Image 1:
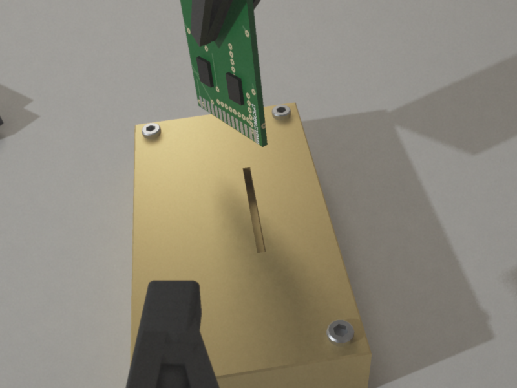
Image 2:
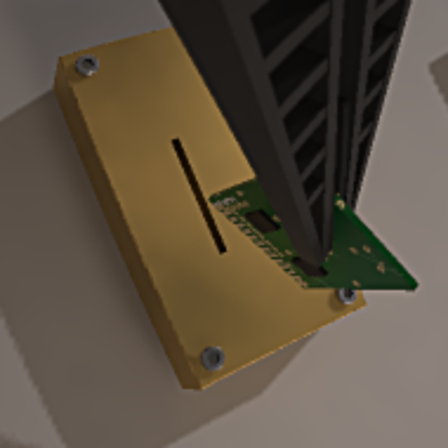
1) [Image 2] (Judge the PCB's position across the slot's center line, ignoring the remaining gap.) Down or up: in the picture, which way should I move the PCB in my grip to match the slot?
up
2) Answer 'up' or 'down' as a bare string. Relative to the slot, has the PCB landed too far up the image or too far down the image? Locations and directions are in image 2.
down
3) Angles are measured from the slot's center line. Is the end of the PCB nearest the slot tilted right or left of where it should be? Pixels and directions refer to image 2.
left
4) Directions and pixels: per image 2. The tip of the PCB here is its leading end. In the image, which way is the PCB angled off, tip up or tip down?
Tip up
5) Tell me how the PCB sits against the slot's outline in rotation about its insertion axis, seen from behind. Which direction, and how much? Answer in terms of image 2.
Counterclockwise, 29 degrees
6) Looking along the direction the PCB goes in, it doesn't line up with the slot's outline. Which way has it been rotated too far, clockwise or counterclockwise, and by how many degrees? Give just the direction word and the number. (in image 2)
counterclockwise 29
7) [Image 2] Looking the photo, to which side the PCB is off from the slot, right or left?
Right
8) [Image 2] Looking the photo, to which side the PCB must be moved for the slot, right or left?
Left
